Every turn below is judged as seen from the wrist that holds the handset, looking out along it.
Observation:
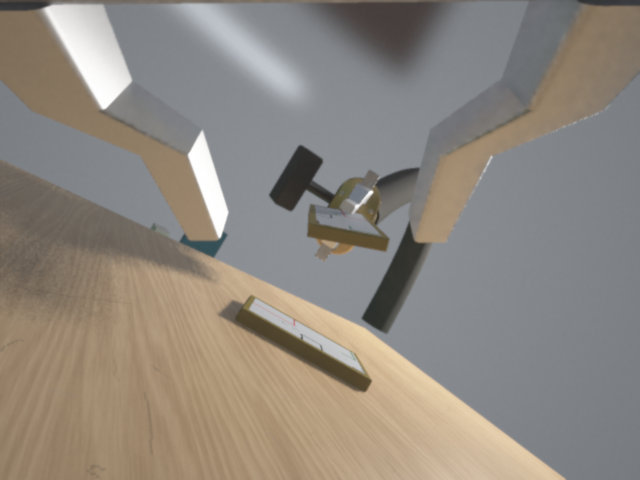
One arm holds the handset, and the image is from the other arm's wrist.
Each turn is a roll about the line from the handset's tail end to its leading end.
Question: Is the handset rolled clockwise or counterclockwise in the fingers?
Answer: Clockwise
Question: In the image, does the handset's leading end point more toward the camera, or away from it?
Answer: Toward
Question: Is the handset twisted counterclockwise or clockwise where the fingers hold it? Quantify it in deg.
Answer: Clockwise, 20.2 deg
